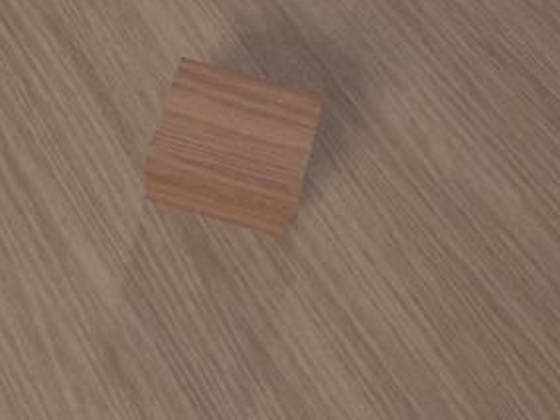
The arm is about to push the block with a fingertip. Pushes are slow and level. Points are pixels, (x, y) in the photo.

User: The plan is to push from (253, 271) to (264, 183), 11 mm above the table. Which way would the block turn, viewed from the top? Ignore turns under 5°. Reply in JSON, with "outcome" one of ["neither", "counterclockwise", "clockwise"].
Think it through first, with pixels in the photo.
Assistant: In the photo, it goes mostly up.
The center of mass is at (231, 148).
The push's line passes right of the center of mass.
Pushing up, right of the center of mass, turns it counterclockwise.
Answer: {"outcome": "counterclockwise"}
